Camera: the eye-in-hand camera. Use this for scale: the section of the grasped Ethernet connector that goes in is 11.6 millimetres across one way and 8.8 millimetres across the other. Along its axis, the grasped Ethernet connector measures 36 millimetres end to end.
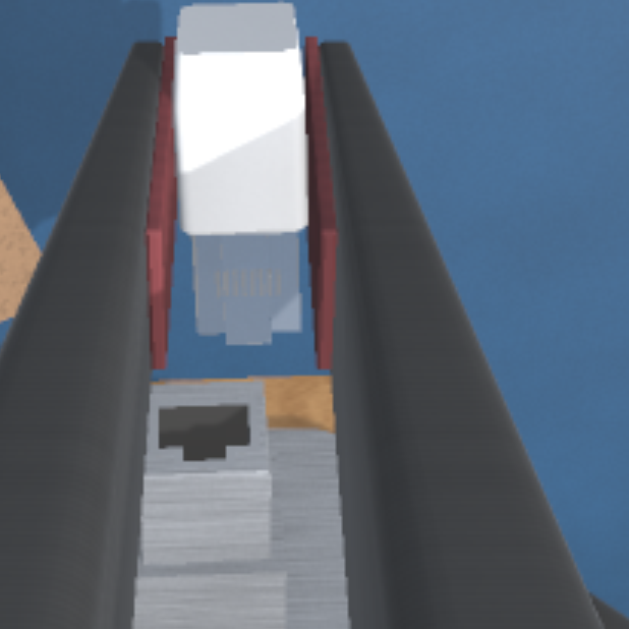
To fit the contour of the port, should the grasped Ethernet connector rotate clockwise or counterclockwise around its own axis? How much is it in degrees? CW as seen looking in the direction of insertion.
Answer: Counterclockwise, 3 degrees
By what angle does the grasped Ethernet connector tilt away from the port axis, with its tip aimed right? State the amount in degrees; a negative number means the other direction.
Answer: 2
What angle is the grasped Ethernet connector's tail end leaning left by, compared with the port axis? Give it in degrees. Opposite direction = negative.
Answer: 2
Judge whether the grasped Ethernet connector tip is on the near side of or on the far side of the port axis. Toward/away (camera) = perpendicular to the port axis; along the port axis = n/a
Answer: Near side
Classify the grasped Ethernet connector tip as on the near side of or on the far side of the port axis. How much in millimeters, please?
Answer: Near side, 10.2 mm
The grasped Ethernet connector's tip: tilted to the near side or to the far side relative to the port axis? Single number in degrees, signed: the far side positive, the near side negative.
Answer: -8
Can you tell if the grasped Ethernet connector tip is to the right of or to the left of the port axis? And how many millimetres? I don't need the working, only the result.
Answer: Right, 5.6 mm
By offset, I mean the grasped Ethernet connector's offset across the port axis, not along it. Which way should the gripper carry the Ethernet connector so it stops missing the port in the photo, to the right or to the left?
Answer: It should carry it to the left.
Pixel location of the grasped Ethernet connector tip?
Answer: (249, 316)
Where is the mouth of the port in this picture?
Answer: (203, 426)
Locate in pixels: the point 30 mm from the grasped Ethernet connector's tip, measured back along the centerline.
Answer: (238, 77)
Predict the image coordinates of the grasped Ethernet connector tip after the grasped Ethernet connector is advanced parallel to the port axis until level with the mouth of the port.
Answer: (248, 489)
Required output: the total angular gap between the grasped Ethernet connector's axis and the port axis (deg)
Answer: 8 degrees
